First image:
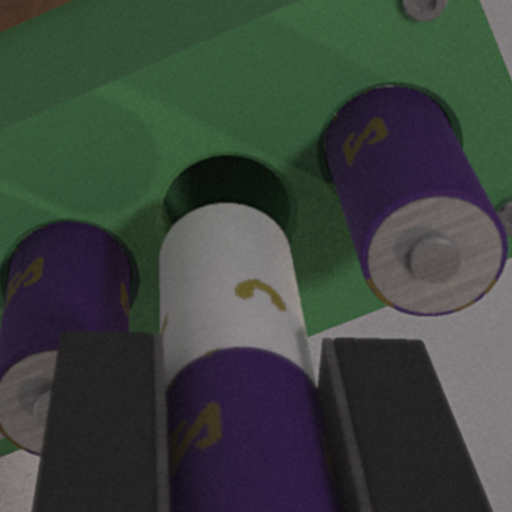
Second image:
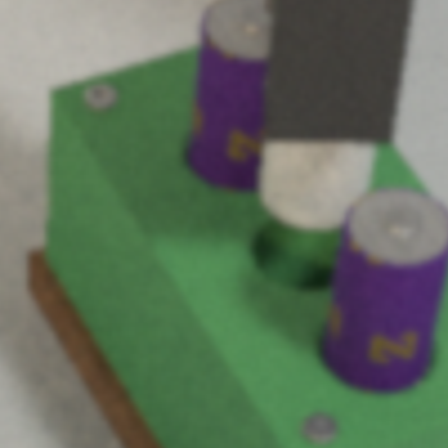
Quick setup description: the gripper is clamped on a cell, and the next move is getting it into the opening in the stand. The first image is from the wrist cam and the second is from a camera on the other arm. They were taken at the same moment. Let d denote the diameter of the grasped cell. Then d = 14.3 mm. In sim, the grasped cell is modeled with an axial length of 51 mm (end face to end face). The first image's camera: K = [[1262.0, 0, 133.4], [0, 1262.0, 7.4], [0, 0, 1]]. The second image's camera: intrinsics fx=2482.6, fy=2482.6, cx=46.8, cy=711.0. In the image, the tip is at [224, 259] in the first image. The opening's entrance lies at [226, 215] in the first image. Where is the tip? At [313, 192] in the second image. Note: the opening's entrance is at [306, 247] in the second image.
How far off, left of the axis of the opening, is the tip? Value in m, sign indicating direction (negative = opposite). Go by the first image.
0.0008
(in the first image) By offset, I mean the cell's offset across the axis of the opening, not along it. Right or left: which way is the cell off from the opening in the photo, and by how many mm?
Left, 0.8 mm
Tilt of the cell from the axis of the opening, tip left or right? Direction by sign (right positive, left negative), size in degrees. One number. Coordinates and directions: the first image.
1
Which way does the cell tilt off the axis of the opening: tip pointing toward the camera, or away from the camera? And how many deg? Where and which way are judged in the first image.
0°
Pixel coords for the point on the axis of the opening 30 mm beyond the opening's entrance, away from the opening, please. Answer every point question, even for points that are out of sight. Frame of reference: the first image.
[248, 376]
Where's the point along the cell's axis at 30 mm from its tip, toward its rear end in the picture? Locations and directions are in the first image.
[244, 445]
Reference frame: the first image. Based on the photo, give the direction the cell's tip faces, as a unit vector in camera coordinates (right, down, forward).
[0.01, -0.35, 0.94]
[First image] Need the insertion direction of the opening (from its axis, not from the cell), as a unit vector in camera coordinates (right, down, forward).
[0.00, -0.35, 0.94]
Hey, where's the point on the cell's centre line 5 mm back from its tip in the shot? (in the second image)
[317, 165]
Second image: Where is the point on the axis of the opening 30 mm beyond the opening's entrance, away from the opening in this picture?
[331, 80]
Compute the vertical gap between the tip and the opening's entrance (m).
0.0095 m
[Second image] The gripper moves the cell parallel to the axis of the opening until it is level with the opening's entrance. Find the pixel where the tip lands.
[306, 242]
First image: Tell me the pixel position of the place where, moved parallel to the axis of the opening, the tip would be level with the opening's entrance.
[219, 215]
